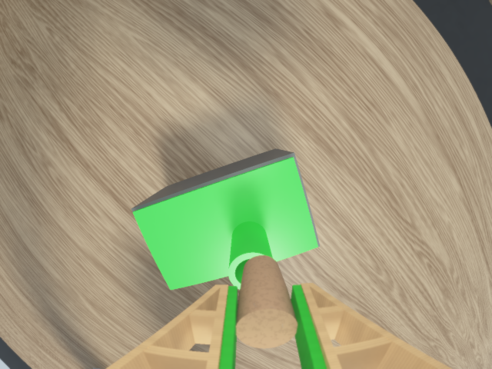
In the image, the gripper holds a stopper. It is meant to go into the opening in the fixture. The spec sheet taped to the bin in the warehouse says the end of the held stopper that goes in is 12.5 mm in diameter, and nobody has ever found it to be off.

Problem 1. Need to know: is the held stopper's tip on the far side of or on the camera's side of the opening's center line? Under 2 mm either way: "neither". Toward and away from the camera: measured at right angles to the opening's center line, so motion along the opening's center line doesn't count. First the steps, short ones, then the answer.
Tip at (261, 270), opening at (252, 273)
Gap along the axis ≈ 17.6 mm
Pushed straight in, it lands at (257, 245)
Its miss has a component of 27.1 px towards the camera
Scale that way ≈ 2.31 px/mm
Offset = 27.1 / 2.31 = 11.7 mm
=> camera's side
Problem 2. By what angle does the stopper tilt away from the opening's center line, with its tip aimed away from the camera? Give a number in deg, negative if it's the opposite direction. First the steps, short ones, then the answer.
Tip at (261, 270)
20 mm back along its center line: (265, 317)
If it were straight, that would be at (267, 314)
The difference has a component of 2.8 px away from the camera
At about 3.12 px/mm, that's 2.8 / 3.12 = 0.9 mm
Its back end leans asin(0.9 / 20) = 3° that way, so its tip points towards the camera
=> -3
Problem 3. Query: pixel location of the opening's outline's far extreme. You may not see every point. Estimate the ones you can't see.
(253, 287)
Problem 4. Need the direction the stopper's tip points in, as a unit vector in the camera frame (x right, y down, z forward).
[0.00, -0.23, 0.97]
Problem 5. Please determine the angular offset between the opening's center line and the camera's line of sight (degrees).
32°
